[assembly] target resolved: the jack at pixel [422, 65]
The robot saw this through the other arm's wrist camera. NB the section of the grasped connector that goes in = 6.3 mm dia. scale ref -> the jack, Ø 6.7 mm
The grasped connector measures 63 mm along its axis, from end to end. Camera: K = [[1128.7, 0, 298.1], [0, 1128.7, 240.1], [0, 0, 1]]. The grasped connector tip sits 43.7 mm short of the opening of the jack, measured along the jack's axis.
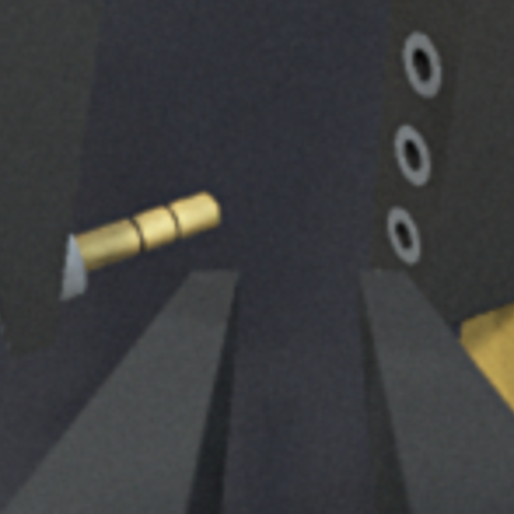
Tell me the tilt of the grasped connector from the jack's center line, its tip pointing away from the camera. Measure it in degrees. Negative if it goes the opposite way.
10
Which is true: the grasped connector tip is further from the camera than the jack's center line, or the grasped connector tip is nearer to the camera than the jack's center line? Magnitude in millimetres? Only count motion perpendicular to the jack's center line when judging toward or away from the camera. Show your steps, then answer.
Tip at (212, 209), jack at (422, 65)
Gap along the axis ≈ 43.7 mm
Pushed straight in, it lands at (409, 149)
Its miss has a component of 34.3 px further from the camera
Scale that way ≈ 2.55 px/mm
Offset = 34.3 / 2.55 = 13.5 mm
So: further, 13.5 mm
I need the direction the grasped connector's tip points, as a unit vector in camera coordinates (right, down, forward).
[0.80, -0.30, 0.53]
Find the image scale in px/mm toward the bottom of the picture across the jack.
5.3
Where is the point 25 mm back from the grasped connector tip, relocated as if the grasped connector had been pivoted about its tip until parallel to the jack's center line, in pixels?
(85, 247)
